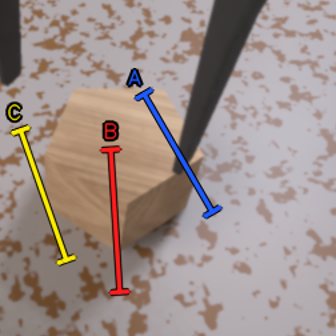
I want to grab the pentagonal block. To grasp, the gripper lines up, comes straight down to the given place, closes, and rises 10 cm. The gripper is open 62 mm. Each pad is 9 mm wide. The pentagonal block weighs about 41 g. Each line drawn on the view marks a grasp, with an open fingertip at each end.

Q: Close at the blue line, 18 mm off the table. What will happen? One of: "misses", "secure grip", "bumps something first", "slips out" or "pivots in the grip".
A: secure grip
